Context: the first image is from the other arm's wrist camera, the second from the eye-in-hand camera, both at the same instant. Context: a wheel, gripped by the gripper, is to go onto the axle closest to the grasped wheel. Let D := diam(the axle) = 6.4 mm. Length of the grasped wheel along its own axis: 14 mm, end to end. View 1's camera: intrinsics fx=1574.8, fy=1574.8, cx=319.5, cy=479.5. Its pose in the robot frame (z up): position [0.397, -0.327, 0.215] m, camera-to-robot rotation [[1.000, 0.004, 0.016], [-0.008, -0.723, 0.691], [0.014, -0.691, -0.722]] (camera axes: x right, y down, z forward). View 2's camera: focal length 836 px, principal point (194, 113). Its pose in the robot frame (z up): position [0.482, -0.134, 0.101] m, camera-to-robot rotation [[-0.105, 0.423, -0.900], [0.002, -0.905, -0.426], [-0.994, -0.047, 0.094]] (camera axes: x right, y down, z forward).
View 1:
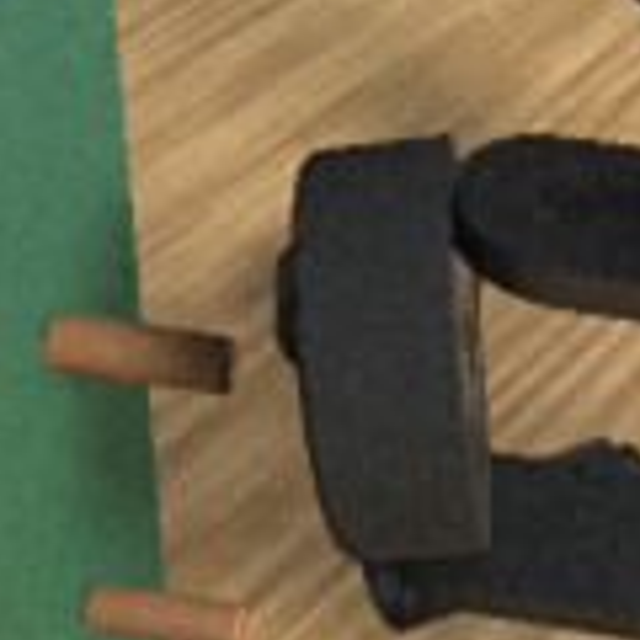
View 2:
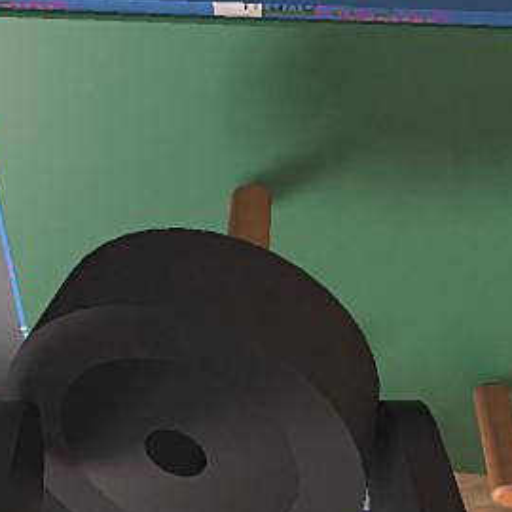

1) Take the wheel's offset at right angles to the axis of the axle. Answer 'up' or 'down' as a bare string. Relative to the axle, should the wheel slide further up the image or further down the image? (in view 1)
down
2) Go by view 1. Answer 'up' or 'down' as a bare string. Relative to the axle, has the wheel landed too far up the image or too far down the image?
up
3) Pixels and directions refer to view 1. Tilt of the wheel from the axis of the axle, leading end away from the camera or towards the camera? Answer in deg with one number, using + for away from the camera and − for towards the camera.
2
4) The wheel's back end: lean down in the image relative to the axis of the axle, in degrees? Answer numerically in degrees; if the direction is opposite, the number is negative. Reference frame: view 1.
-14
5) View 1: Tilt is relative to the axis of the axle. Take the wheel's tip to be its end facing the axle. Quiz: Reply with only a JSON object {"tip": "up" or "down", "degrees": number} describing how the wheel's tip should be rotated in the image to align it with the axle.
{"tip": "up", "degrees": 14}
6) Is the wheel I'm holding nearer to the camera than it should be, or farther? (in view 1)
It's nearer than it should be.
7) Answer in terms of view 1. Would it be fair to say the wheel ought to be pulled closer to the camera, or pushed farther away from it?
pushed
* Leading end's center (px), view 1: (329, 358)
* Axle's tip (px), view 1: (234, 367)
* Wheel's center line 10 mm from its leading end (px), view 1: (427, 348)
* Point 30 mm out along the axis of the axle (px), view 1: (519, 409)
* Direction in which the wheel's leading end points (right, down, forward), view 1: [-0.98, 0.08, 0.17]
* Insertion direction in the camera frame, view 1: [-0.98, -0.15, 0.13]
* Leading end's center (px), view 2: (211, 361)
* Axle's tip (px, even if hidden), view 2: (243, 298)
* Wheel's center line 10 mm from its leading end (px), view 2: (187, 423)
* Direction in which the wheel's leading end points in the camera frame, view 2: [0.29, -0.46, 0.84]
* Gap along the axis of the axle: 10.2 mm
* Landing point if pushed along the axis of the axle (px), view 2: (217, 298)
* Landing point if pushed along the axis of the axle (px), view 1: (232, 343)
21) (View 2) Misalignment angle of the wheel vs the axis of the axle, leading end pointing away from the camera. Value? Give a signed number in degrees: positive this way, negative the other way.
8
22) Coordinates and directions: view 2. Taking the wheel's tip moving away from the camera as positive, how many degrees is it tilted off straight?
8°
